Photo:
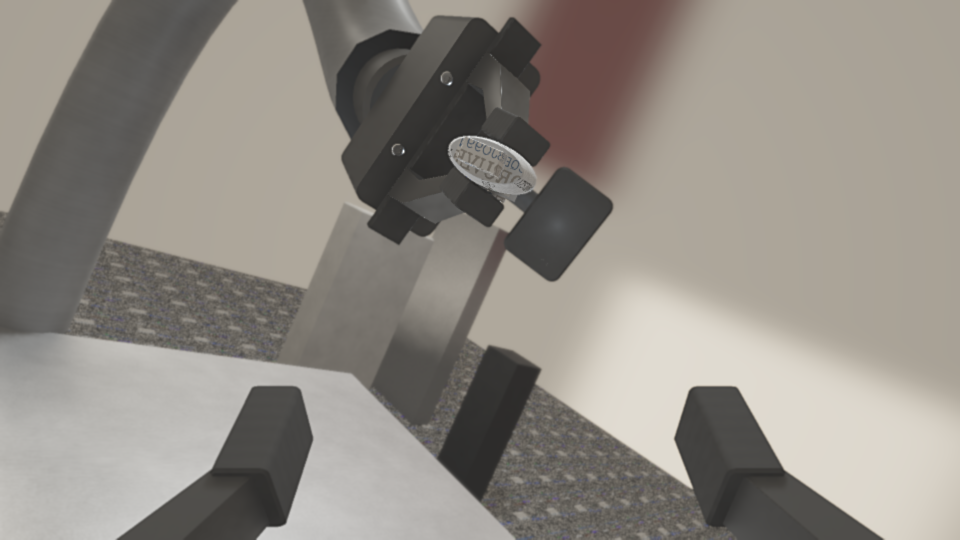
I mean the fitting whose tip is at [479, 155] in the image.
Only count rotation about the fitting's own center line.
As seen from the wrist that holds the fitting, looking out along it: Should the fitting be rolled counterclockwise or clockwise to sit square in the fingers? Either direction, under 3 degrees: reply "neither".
Counterclockwise

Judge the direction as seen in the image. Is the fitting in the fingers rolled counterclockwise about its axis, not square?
Yes

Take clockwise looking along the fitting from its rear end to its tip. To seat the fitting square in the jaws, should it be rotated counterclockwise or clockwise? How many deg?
Counterclockwise, 13 degrees

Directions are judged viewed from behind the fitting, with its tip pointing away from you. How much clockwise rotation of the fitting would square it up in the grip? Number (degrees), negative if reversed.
-13
